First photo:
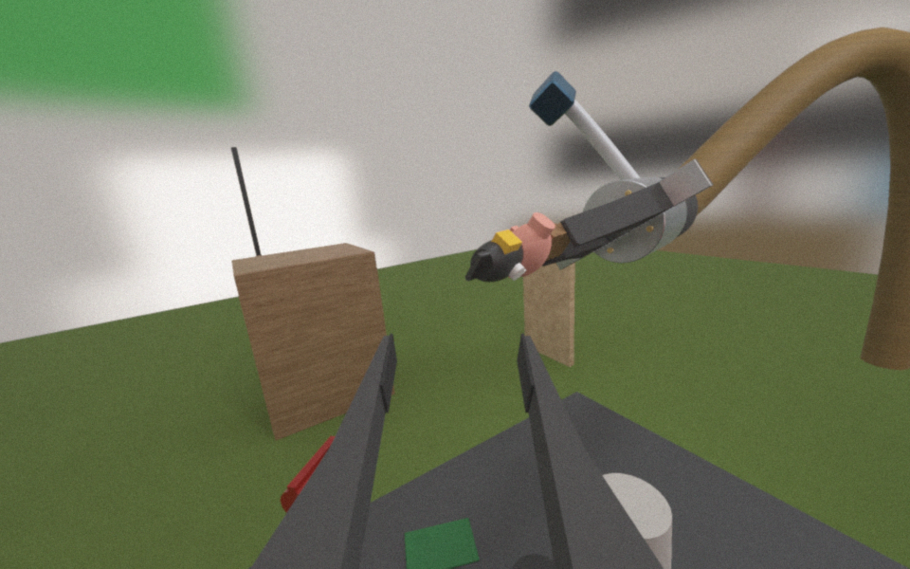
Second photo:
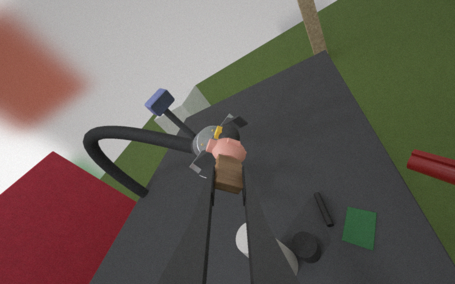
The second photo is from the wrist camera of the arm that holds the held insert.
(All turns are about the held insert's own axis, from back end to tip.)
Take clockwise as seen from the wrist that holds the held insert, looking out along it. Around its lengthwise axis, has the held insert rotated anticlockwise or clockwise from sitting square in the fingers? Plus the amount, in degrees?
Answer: 21° clockwise
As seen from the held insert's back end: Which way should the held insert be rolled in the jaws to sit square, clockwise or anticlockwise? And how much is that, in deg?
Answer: 21° anticlockwise
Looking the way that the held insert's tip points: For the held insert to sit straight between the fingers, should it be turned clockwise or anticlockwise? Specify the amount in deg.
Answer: 21° anticlockwise
